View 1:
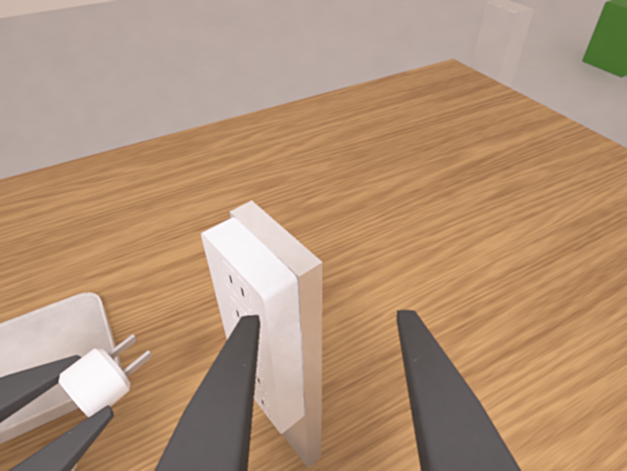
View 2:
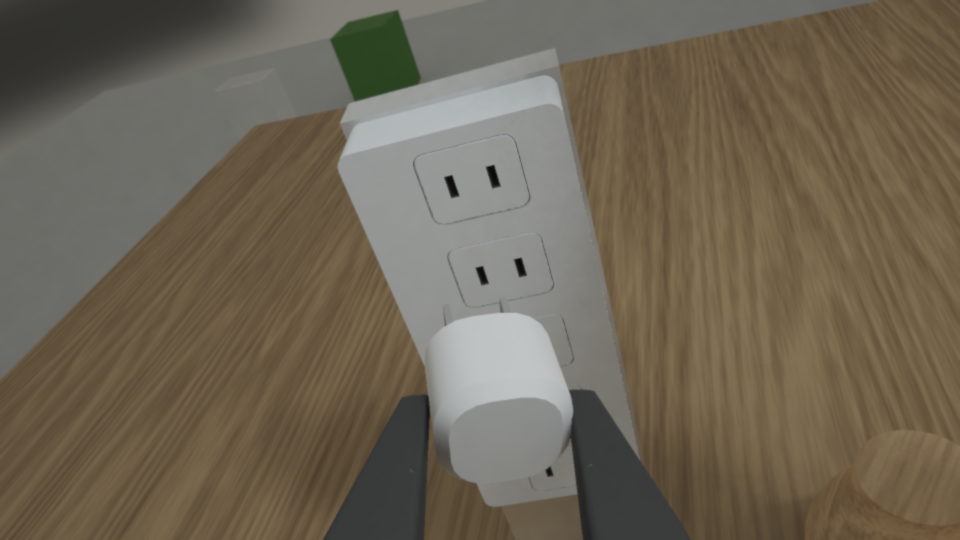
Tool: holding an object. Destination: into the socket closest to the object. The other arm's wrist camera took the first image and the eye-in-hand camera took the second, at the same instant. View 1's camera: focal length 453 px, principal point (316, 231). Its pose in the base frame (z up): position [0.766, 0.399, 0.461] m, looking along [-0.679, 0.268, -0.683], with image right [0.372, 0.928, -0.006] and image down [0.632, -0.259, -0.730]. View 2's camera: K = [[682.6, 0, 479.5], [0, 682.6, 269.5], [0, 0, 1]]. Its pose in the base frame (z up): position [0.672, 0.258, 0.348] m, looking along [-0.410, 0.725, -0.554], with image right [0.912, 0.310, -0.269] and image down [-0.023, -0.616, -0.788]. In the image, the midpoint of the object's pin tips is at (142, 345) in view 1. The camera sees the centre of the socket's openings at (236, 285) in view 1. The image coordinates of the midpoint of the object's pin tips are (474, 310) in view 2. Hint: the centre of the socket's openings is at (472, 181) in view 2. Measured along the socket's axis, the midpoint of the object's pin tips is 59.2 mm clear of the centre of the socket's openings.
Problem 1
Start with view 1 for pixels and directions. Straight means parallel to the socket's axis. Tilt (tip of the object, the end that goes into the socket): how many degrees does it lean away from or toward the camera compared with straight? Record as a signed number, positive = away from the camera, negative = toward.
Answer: 4°
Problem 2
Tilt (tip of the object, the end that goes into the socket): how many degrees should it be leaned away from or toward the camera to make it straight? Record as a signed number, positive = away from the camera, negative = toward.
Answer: -4°
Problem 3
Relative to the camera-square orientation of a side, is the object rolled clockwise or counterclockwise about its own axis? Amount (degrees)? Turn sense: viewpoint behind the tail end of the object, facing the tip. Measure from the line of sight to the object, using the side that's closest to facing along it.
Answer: Counterclockwise, 24°
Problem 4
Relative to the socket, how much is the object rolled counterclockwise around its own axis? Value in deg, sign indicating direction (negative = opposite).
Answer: -13
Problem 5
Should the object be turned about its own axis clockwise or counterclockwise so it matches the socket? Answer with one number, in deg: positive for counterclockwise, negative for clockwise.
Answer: 13
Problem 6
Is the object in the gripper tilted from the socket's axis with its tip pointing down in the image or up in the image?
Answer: Up
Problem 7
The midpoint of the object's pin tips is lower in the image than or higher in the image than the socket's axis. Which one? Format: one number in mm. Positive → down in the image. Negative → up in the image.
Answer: 2.3
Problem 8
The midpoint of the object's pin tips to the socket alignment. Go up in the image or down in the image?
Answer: Up
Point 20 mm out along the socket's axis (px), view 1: (206, 303)
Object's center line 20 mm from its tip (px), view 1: (108, 372)
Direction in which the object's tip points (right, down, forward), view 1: [0.65, -0.55, 0.53]
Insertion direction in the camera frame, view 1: [0.77, -0.44, 0.46]
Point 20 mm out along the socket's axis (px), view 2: (470, 216)
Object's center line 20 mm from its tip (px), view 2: (489, 371)
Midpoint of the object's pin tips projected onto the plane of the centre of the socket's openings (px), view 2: (479, 184)
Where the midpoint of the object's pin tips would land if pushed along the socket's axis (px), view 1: (238, 289)
